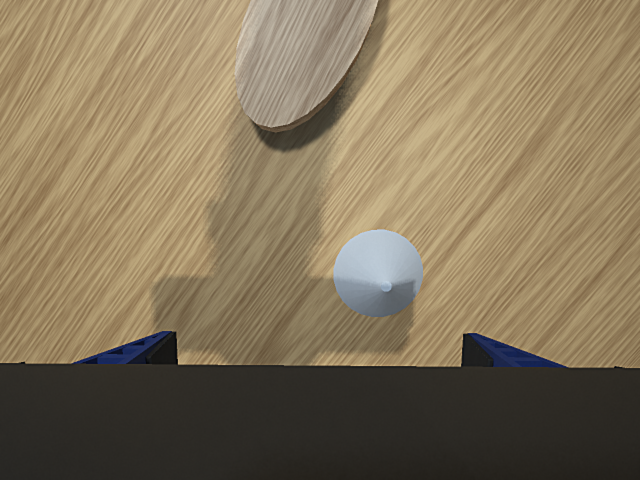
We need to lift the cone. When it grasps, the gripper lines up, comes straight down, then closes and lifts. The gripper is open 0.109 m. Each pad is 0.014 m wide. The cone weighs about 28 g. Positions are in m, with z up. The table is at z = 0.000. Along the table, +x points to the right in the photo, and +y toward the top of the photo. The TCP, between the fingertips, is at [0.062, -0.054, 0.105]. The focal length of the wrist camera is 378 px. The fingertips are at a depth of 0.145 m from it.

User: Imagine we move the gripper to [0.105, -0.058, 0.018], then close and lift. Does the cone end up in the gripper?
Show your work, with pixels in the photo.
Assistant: Open fingertips: [300, 294] and [478, 295]
Their height above the table: 0.018 m
Way in: clear.
The fingers overlap it by 0.013 m from their tips.
They meet a corner or a slope.
That's too steep for friction to hold.
Answer: No
